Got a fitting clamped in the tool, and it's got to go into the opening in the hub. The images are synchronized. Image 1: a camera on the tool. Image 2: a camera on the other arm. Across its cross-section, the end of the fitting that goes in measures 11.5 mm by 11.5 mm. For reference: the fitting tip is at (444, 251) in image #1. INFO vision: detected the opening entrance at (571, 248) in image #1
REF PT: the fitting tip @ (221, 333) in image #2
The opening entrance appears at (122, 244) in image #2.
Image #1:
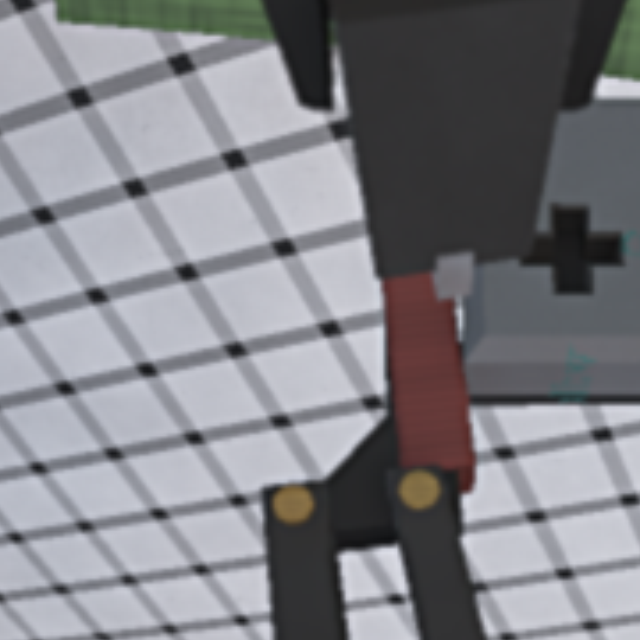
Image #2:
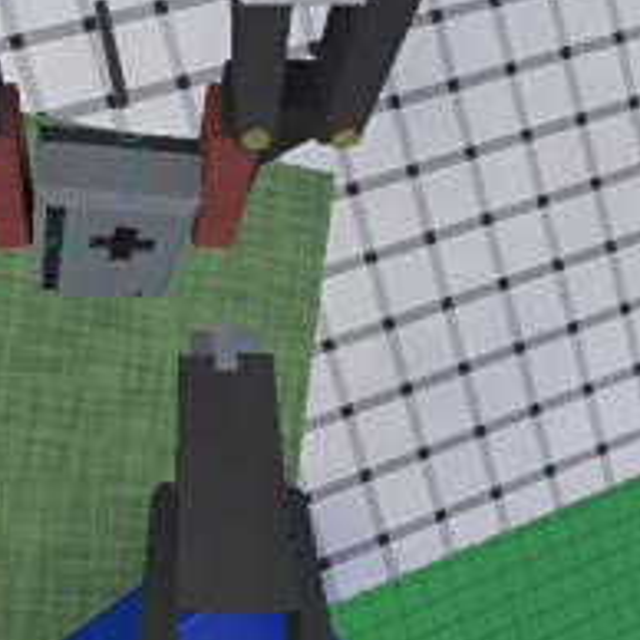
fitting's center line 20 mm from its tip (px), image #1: (444, 142)
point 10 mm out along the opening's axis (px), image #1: (577, 206)
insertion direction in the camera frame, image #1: [0.01, 0.45, 0.89]
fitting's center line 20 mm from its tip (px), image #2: (226, 443)
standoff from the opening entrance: 25.1 mm
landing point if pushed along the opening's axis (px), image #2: (216, 210)
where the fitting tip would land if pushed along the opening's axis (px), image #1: (444, 355)
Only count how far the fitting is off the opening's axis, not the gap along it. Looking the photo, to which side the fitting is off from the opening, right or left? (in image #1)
Left
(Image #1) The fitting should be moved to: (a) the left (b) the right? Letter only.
b
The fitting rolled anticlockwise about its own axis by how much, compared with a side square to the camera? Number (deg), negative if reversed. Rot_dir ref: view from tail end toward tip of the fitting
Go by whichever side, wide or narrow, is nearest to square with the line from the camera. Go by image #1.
+10.3
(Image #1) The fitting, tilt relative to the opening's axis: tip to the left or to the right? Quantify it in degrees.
0.0°
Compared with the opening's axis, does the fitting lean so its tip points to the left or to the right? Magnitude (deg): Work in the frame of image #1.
0.0°
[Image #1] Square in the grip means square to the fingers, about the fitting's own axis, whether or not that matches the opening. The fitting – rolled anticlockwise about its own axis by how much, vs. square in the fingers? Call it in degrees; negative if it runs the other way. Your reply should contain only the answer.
+10.2
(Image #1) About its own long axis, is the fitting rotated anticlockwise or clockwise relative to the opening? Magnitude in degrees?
10.2° anticlockwise
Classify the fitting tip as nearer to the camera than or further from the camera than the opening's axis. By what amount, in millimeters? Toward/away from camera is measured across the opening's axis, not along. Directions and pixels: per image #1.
16.2 mm nearer
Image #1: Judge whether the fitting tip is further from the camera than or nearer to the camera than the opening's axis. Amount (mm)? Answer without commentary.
16.2 mm nearer
